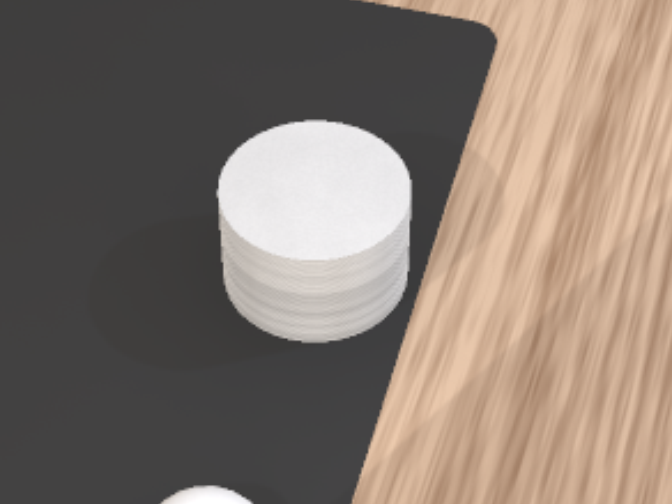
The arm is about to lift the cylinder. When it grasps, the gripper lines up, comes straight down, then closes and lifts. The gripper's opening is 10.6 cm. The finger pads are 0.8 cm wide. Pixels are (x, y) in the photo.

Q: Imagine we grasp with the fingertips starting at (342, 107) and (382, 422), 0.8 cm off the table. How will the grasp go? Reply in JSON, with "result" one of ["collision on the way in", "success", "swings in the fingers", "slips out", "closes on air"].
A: {"result": "success"}
